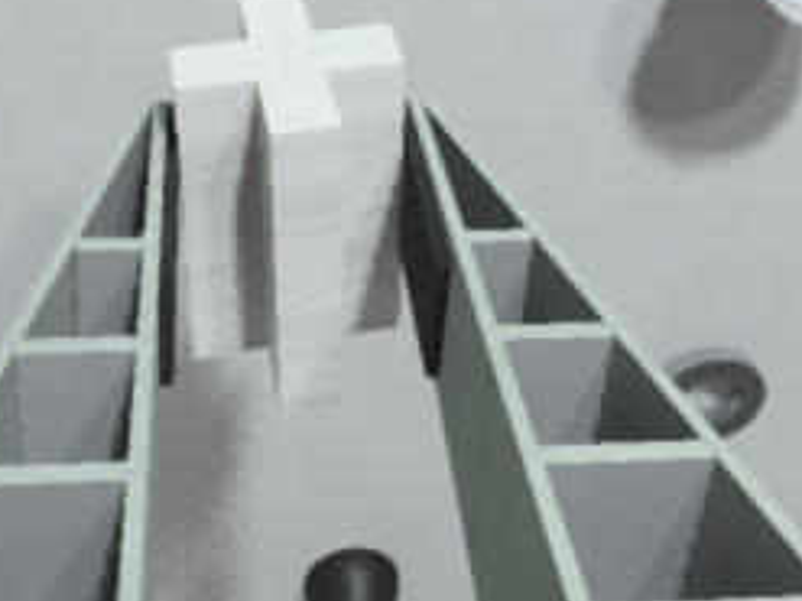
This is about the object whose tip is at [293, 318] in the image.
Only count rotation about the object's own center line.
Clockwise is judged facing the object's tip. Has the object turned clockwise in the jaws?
yes

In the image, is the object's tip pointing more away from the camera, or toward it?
away

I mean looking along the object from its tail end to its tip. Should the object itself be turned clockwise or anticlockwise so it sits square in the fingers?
clockwise
